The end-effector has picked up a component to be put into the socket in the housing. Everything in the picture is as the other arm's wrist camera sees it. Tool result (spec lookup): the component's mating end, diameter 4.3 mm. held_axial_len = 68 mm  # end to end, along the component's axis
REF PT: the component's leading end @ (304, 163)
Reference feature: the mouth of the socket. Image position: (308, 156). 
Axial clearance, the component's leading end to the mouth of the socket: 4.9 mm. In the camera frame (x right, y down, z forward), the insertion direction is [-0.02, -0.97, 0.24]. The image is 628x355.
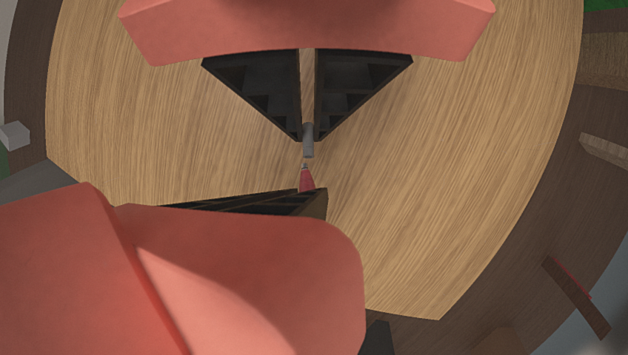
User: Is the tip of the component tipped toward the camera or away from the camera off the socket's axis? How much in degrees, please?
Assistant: Hard to tell from this view: somewhere between 7° toward and 22° away. A closer look or another angle would help.
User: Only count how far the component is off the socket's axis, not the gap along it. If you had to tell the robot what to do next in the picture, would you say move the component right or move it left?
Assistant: I'd say move it right.
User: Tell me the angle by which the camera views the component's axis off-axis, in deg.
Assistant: 73
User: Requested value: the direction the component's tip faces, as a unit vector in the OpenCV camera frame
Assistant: [-0.14, -0.96, 0.23]
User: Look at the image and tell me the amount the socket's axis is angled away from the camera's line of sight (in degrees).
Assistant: 71
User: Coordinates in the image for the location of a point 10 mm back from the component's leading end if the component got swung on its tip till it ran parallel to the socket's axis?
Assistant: (304, 178)
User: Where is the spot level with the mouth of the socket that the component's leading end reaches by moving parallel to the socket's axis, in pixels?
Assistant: (304, 156)
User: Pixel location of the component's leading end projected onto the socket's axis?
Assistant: (308, 164)
